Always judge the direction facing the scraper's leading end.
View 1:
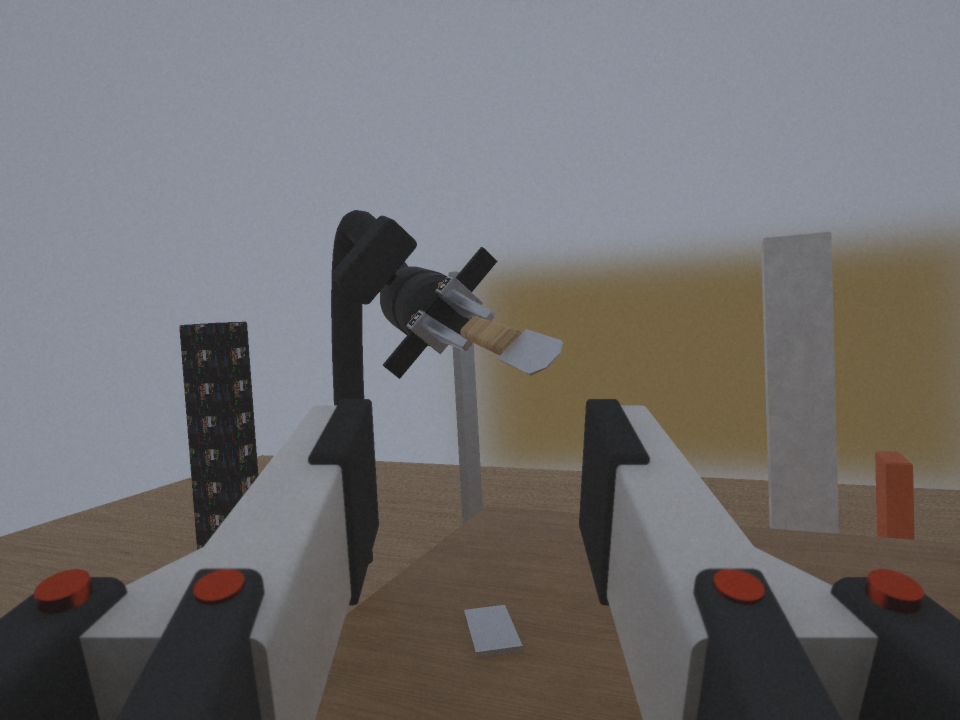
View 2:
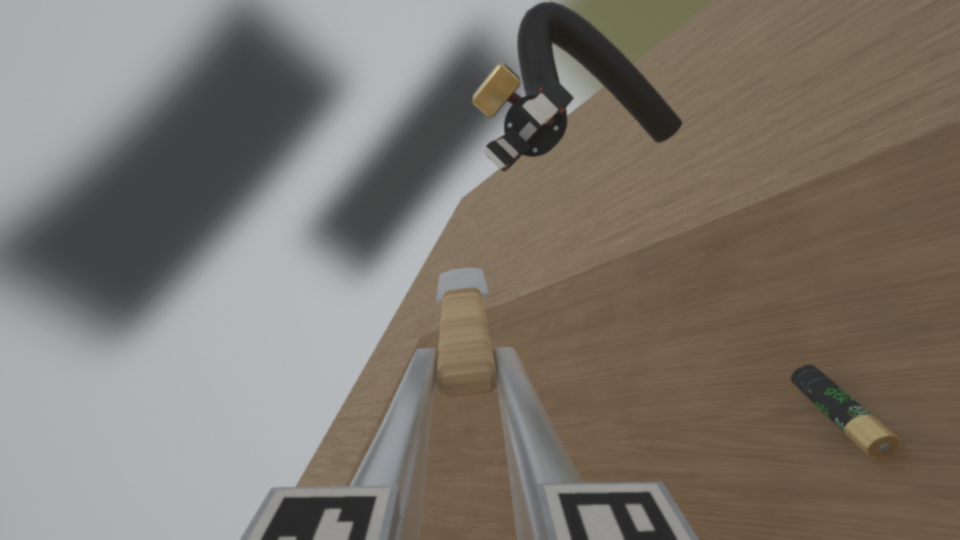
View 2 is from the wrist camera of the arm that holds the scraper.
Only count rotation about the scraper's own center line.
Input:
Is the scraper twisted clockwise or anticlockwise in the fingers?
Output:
Clockwise
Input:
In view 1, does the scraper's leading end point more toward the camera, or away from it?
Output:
Toward
